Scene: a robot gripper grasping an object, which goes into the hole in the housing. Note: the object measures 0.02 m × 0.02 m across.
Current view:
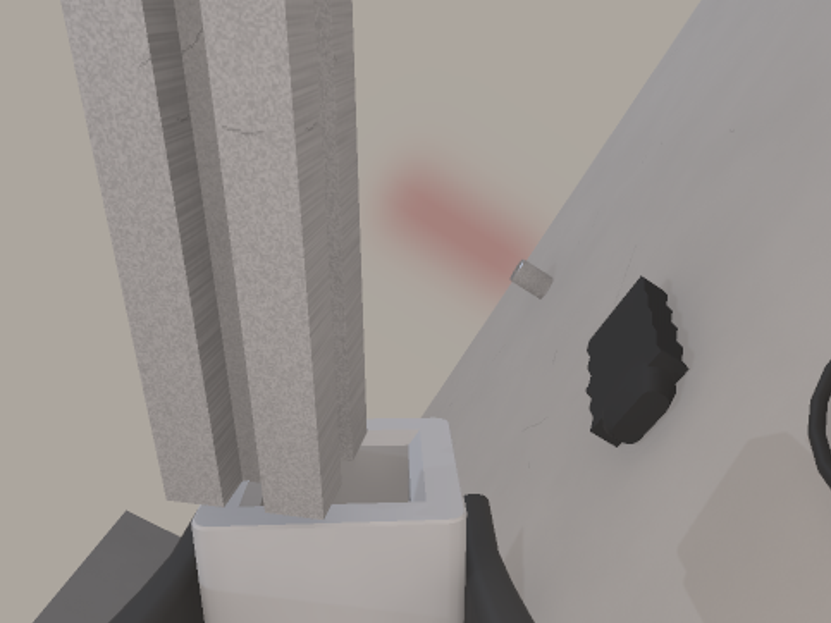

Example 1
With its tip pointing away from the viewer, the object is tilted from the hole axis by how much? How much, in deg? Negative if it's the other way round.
9

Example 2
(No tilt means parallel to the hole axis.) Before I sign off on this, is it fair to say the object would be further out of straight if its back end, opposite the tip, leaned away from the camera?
No

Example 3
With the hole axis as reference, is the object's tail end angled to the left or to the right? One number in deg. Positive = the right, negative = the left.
-1

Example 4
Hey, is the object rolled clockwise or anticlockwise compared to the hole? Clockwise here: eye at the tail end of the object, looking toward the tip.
Clockwise

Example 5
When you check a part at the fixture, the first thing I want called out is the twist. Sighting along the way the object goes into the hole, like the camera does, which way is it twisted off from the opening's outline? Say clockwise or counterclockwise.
clockwise

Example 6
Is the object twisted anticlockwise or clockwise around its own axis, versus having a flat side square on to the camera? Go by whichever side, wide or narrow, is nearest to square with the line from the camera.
Clockwise

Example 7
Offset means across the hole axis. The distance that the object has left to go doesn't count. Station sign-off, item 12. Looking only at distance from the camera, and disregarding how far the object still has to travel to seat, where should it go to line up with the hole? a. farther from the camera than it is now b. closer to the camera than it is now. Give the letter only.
a

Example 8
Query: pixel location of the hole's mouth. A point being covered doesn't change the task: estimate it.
[339, 463]

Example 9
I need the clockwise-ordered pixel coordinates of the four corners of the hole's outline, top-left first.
[278, 436], [408, 434], [411, 494], [256, 499]

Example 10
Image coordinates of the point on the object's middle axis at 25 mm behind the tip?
[254, 288]

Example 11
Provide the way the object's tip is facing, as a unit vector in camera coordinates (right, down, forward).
[-0.05, 0.86, 0.51]

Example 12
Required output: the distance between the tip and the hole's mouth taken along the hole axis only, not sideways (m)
0.005 m

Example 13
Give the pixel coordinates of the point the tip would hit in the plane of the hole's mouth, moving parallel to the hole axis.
[277, 496]
